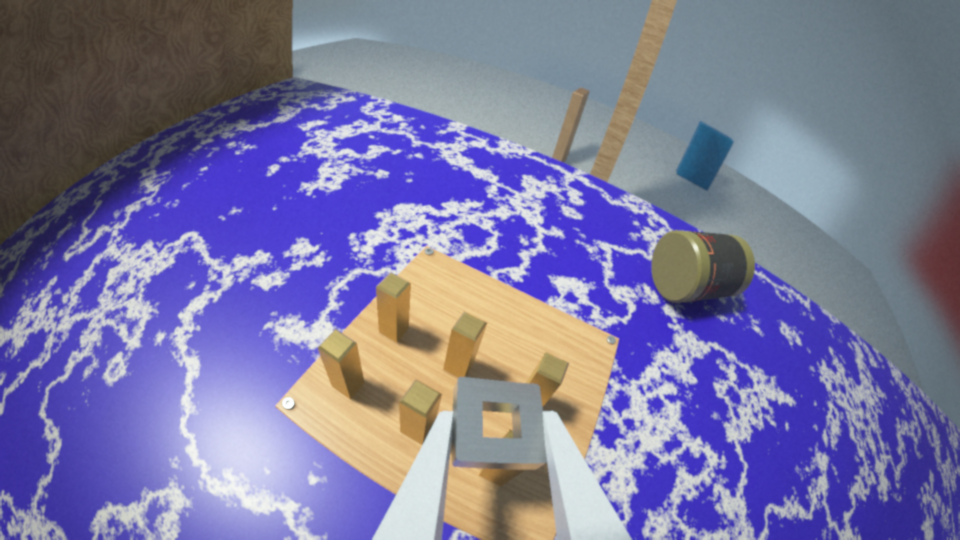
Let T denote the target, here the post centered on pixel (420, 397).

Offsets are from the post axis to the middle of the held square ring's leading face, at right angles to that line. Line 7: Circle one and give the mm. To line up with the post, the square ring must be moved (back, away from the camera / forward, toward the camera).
Back, away from the camera, 7 mm
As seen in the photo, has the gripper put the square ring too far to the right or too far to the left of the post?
It has put it too far to the right.
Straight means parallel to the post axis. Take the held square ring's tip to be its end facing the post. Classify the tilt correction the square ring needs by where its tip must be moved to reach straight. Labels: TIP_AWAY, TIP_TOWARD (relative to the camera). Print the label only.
TIP_AWAY
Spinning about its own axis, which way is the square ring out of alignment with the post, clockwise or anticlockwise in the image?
It's out anticlockwise.
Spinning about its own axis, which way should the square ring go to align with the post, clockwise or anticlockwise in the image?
It should go clockwise.
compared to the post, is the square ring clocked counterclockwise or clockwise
counterclockwise
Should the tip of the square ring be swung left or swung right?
It should be swung right.
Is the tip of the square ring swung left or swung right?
It's swung left.
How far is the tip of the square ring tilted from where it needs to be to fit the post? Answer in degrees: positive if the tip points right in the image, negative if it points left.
-3°
